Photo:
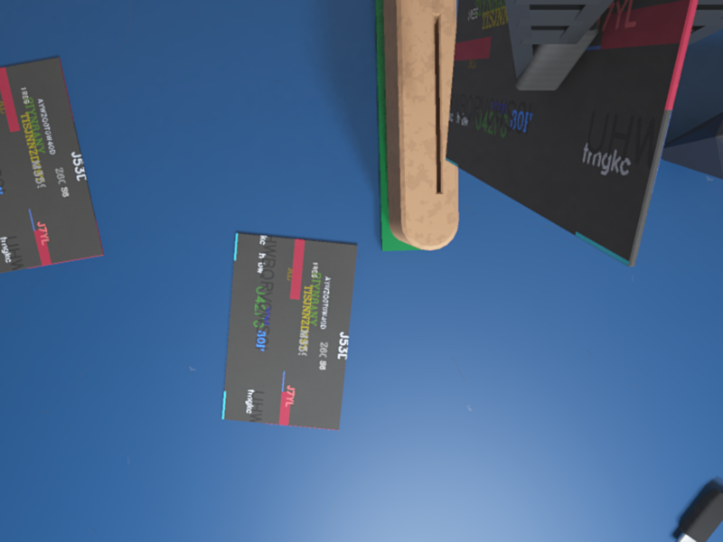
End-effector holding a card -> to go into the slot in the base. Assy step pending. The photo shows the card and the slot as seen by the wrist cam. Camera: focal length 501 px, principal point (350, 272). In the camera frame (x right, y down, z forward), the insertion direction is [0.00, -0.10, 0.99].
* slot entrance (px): (438, 105)
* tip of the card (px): (455, 57)
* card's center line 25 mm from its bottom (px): (488, 54)
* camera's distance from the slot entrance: 16.9 cm
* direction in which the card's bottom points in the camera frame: [-0.10, -0.37, 0.92]
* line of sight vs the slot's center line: 16°
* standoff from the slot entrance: 23.7 mm
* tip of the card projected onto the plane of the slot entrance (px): (439, 82)
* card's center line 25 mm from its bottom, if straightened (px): (479, 20)
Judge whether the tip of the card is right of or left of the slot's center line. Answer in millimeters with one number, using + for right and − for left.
0.3
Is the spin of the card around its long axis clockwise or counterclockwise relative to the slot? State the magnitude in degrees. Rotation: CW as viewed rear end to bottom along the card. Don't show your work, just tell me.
2° clockwise
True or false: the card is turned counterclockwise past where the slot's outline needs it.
False
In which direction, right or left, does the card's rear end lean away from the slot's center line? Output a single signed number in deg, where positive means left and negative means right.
-6
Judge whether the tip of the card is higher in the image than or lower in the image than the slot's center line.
higher
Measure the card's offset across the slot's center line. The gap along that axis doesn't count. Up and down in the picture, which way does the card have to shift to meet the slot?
Down
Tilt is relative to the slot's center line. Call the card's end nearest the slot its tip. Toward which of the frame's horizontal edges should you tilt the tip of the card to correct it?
Toward the bottom edge
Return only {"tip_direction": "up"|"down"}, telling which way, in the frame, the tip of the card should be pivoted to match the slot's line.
{"tip_direction": "down"}
